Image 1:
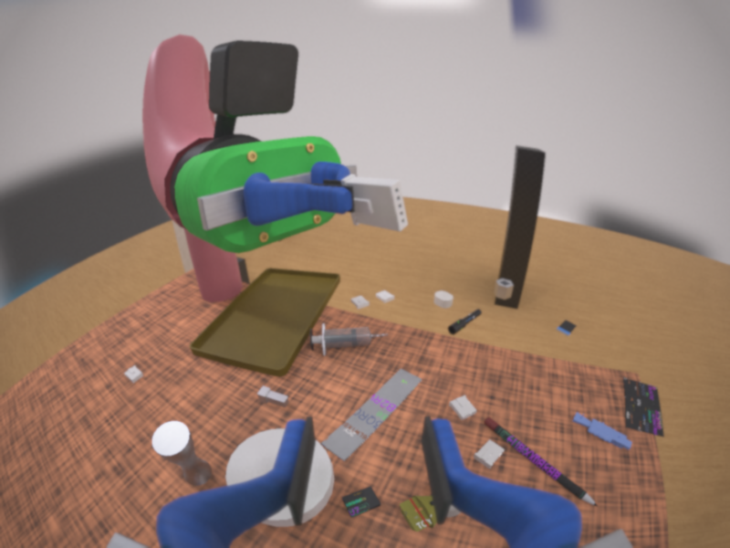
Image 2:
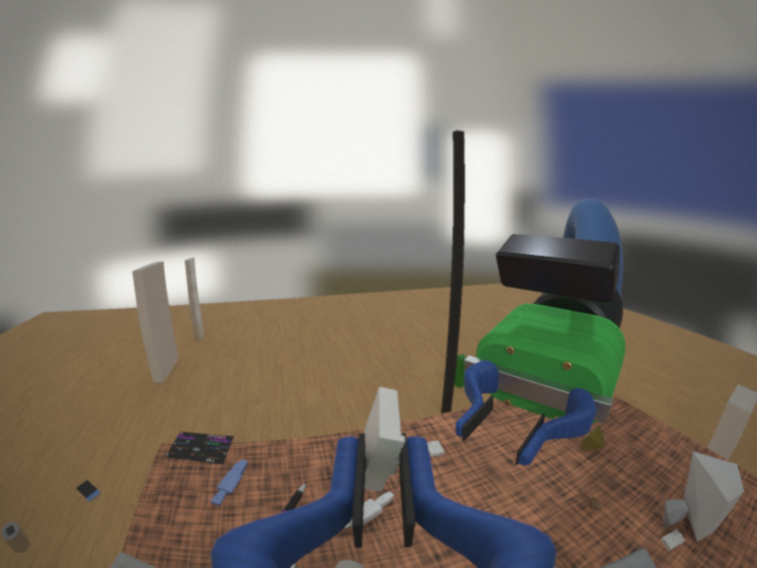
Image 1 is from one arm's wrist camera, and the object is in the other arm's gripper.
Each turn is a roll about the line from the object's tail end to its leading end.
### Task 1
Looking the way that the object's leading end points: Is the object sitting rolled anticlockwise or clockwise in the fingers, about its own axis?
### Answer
Clockwise
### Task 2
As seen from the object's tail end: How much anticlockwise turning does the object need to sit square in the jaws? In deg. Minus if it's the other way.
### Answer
+15
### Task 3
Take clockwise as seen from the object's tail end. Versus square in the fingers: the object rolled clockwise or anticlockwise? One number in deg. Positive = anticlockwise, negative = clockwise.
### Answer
-15
